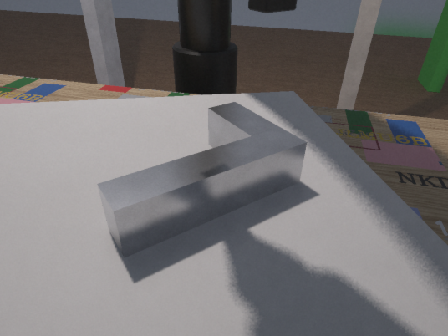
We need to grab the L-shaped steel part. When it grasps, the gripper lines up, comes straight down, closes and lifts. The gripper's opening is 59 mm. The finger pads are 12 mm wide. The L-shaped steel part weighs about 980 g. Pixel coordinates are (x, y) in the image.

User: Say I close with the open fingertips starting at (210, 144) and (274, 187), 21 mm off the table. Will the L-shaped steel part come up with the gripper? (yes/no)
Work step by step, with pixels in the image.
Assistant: Way in: clear.
The fingers overlap it by 9 mm from their tips.
Width at the pads: 24 mm
Once gripped, the pads press on it head-on.
Weight: about 980 g
Center of mass: (223, 166), 12 mm horizontally from the middle of where it's gripped
The pads can hold that.
Answer: yes
